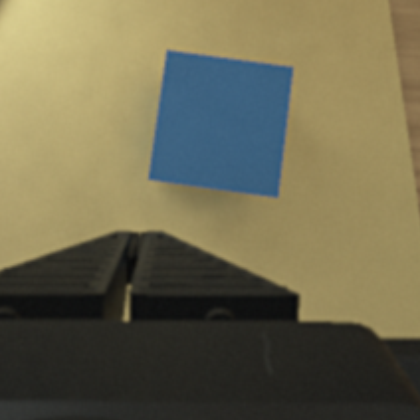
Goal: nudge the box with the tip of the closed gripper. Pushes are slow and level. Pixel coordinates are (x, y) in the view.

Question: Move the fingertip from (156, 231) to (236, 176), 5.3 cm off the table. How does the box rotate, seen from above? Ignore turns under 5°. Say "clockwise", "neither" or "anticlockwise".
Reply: anticlockwise
